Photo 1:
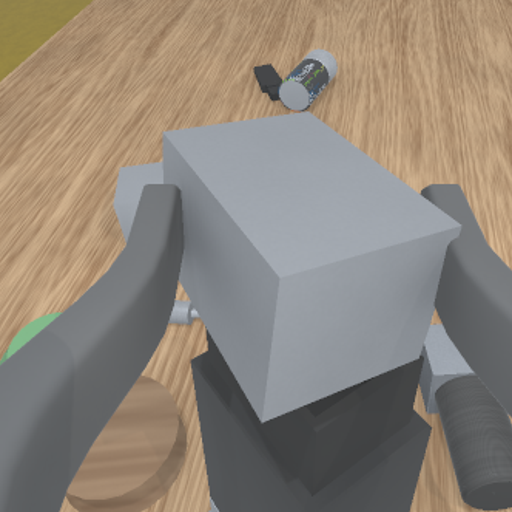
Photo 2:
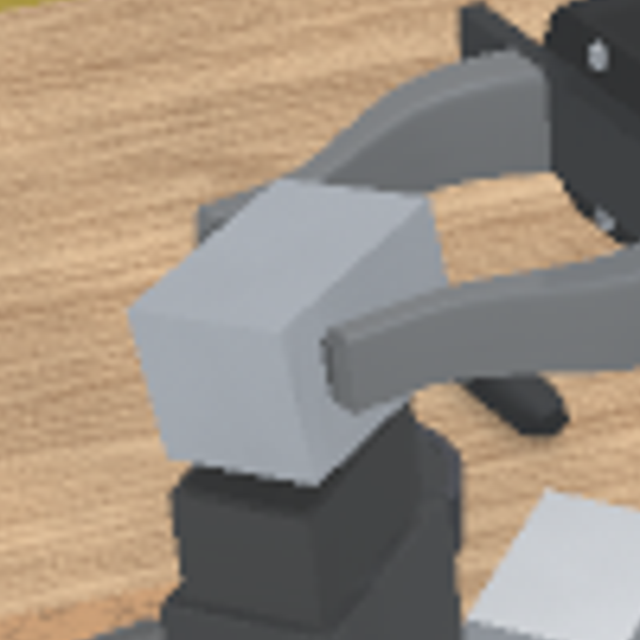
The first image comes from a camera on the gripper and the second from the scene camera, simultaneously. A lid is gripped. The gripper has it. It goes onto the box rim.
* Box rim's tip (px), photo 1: (306, 325)
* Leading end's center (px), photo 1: (280, 303)
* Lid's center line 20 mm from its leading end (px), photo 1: (291, 222)
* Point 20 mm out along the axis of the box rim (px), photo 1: (309, 256)
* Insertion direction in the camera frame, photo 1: [0.02, 0.82, 0.58]
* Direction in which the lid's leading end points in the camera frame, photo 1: [-0.08, 0.85, 0.52]
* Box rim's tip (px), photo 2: (291, 443)
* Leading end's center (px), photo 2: (315, 404)
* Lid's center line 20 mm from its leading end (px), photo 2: (291, 305)
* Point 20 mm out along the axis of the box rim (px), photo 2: (278, 349)
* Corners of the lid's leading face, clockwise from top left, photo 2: (166, 459), (313, 327), (462, 349), (316, 486)
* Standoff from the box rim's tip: 10 mm
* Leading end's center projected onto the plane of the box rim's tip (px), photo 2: (321, 452)
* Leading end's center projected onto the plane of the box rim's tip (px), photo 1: (280, 337)
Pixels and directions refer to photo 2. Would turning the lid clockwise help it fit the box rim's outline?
No.
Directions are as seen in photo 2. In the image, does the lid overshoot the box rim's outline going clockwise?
Yes.
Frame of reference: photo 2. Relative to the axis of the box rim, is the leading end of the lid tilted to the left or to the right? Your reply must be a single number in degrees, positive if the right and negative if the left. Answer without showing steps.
6
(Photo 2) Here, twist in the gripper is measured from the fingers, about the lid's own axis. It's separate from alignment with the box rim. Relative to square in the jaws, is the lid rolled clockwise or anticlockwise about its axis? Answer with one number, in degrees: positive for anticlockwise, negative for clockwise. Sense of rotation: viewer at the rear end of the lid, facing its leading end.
28
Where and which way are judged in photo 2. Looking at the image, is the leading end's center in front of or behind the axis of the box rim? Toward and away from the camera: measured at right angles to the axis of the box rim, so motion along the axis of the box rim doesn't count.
In front
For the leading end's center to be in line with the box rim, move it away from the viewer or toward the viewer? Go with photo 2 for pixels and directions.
Away
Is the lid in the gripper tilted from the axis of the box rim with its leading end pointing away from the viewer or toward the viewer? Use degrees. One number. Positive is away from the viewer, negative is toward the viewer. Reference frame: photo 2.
-4
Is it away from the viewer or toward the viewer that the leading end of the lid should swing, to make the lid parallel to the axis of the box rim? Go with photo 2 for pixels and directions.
Away
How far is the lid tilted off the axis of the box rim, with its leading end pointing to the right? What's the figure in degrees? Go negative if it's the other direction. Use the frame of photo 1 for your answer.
-6
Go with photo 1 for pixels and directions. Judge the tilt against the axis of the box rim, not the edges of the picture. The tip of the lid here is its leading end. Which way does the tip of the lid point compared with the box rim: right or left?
Left
